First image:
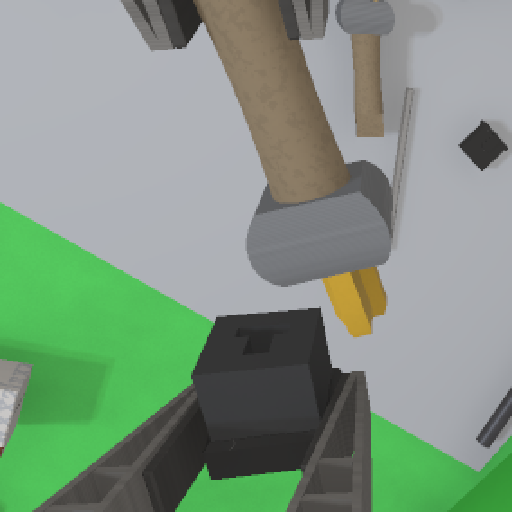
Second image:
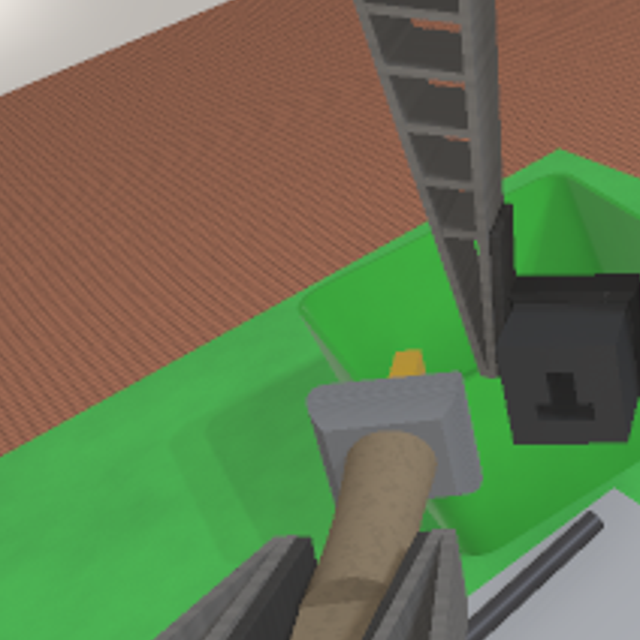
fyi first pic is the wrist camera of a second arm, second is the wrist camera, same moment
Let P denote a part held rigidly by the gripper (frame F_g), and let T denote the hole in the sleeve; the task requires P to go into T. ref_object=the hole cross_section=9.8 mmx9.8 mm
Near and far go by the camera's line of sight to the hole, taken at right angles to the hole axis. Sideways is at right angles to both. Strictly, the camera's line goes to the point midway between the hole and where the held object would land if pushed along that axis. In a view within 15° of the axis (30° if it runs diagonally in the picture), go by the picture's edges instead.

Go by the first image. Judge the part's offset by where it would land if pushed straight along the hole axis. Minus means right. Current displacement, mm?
-18.0 mm

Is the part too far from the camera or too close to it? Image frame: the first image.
Too close to the camera, by 14.7 mm.

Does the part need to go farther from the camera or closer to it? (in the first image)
Farther from the camera, by 14.7 mm.

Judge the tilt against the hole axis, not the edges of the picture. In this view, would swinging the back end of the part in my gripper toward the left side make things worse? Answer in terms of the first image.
Yes
